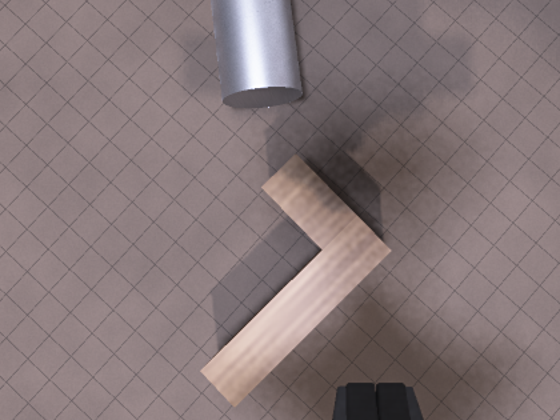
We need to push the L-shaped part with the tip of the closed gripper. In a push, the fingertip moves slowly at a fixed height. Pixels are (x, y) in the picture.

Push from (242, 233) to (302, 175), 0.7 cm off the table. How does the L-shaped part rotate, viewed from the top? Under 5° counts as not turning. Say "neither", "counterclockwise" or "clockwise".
clockwise
